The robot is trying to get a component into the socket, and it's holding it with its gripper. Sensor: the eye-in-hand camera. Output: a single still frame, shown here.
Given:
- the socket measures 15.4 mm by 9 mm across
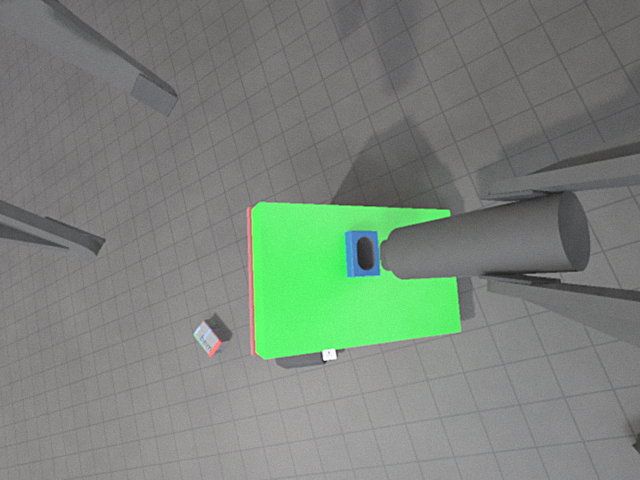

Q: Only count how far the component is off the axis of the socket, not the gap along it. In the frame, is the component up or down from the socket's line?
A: It's down from the line in the frame.

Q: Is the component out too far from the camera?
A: Yes

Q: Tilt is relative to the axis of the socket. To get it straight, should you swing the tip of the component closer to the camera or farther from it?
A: farther
